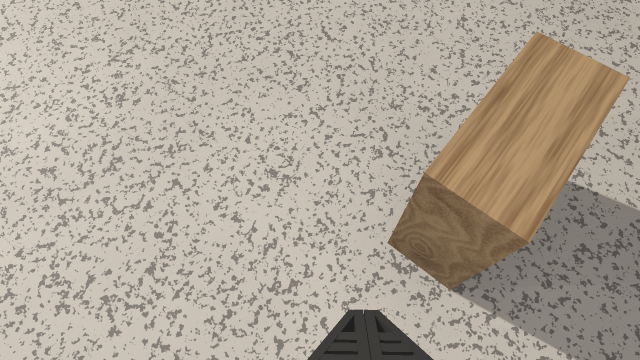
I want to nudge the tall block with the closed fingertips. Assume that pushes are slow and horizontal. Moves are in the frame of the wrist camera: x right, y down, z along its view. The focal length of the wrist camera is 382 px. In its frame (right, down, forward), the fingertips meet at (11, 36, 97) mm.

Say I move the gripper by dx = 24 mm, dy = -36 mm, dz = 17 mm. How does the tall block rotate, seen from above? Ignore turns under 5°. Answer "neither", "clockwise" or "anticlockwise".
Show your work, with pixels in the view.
The push goes from (362, 320) to (435, 179).
In the view, it goes mostly up.
The center of mass is at (488, 173). Projected to the push's height, it's at (513, 145).
The push's line passes left of the center of mass.
Pushing up, left of the center of mass, turns it clockwise.
Answer: clockwise

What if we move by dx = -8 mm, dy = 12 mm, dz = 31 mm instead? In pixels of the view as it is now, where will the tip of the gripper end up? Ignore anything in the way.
(329, 323)

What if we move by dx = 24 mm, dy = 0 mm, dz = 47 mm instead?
(413, 274)
